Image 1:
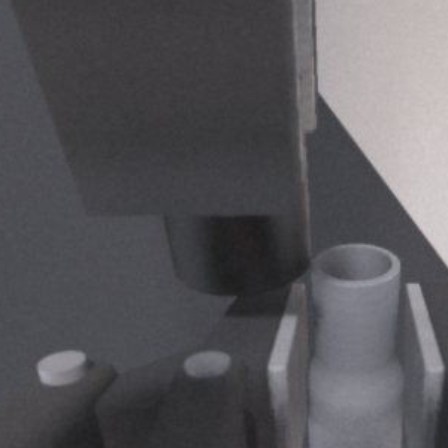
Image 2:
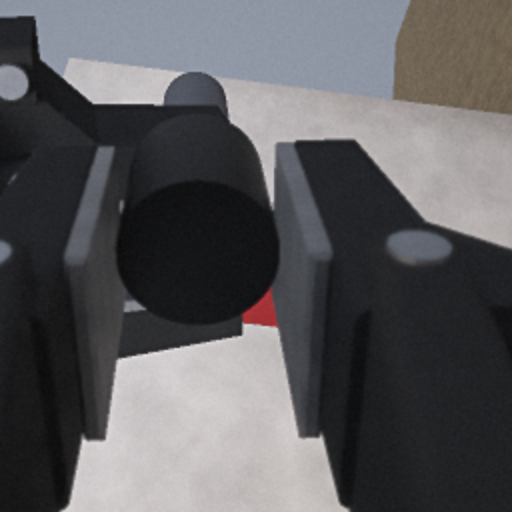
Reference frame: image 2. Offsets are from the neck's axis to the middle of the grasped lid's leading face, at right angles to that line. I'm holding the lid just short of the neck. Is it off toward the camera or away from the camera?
It's off toward the camera.

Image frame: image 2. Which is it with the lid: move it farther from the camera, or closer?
Move it farther from the camera, 15.3 mm.

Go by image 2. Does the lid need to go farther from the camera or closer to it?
Farther from the camera, by 15.3 mm.
